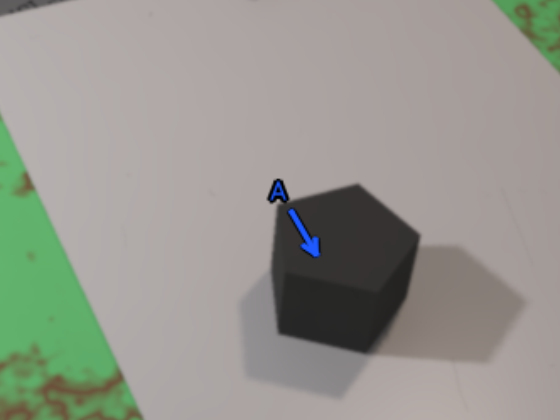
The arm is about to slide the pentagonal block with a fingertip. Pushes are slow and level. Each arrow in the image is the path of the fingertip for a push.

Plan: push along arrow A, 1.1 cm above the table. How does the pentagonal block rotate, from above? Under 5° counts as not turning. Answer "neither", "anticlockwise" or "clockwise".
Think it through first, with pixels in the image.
The push goes from (291, 211) to (316, 254).
In the image, it goes mostly down.
The center of mass is at (338, 268). Projected to the push's height, it's at (336, 283).
The push's line passes through the center of mass.
Pushing down, through the center of mass, slides it with almost no turn.
Answer: neither
